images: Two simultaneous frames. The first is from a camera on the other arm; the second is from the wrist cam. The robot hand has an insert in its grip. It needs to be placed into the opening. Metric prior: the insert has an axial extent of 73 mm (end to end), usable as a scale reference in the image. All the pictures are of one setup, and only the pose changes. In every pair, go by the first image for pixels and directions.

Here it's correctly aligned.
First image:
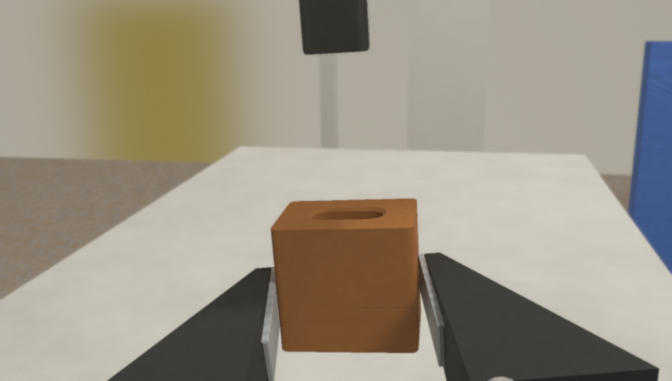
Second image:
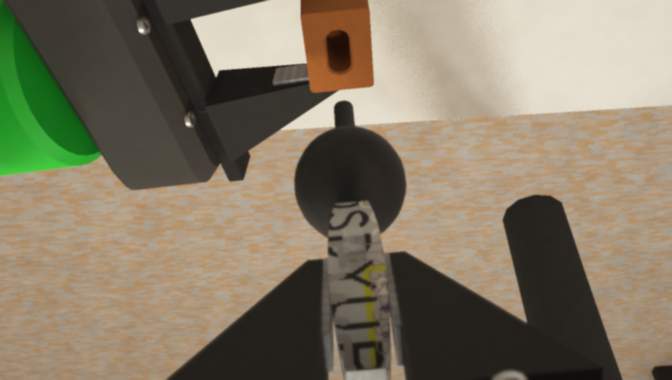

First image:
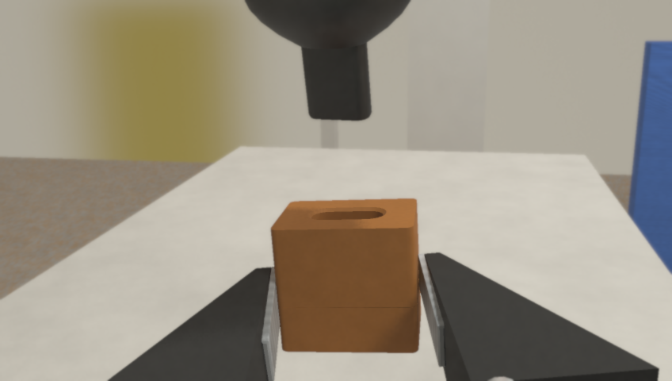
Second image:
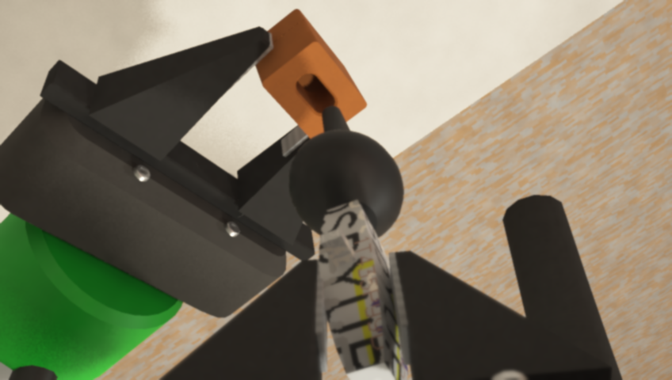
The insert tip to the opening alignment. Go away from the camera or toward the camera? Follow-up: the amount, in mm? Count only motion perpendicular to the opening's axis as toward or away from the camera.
Toward, 1.6 mm
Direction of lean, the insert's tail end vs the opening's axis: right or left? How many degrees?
Left, 1 deg
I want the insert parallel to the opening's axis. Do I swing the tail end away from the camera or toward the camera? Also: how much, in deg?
Away, 11 deg
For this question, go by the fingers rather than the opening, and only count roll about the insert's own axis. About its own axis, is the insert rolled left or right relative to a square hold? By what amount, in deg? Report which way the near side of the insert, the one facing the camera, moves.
Right, 17 deg
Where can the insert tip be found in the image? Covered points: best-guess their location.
(340, 115)
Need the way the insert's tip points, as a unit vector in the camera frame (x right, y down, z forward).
[0.09, 0.90, 0.44]

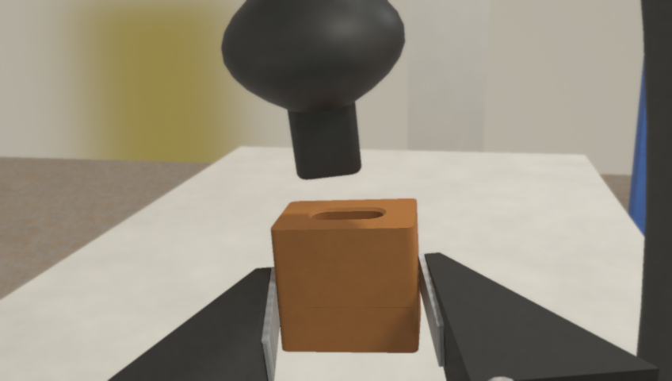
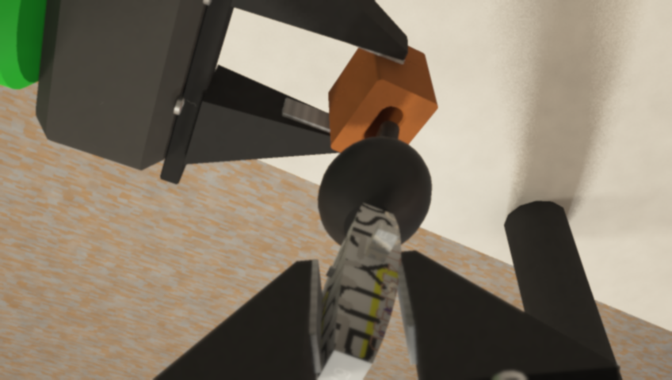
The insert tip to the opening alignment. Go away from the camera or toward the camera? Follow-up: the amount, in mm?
Away, 1.8 mm
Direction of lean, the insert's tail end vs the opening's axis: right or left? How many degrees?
Left, 3 deg
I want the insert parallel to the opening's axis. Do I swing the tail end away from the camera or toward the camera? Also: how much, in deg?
Away, 13 deg
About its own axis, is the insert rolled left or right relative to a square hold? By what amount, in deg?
Left, 25 deg
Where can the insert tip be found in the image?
(329, 171)
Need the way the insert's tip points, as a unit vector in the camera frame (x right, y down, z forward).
[0.11, 0.88, 0.46]
